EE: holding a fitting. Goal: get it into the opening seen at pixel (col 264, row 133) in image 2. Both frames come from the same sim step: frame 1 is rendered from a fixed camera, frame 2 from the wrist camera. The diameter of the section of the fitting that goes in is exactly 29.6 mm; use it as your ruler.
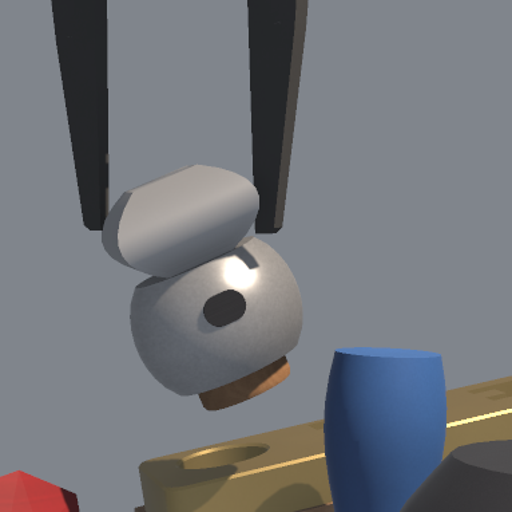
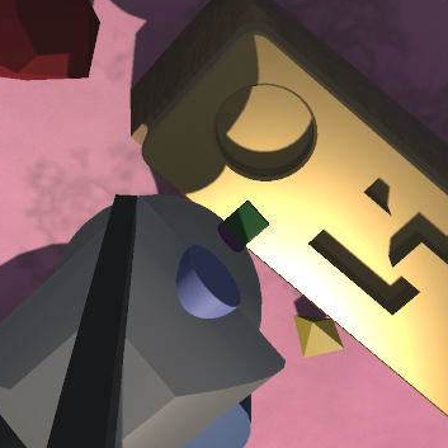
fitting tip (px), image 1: (248, 391)
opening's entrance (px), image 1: (222, 455)
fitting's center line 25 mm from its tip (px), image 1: (217, 317)
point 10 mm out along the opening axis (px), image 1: (217, 426)
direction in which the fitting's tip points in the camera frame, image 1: [0.38, 0.92, 0.01]
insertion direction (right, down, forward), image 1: [0.16, 0.99, -0.03]
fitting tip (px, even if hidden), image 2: (180, 266)
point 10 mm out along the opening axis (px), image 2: (264, 145)
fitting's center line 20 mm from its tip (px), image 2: (161, 292)
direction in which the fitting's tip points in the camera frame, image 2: [0.28, -0.08, 0.96]
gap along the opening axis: 26 mm
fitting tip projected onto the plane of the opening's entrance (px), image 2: (188, 224)
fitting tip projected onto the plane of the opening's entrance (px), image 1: (261, 472)
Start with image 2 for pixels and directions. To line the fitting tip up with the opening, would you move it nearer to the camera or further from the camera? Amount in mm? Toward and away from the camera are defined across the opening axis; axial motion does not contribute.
nearer, 34 mm
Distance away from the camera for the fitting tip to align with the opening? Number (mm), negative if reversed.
-34
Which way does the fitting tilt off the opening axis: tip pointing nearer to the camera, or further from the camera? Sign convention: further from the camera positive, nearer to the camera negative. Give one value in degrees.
10
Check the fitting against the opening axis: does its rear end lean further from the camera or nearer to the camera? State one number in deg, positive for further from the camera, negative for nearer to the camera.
-10
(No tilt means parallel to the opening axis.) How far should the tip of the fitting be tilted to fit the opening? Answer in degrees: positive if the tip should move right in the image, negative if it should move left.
-9°
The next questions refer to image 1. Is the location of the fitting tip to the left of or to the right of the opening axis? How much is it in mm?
right, 12 mm
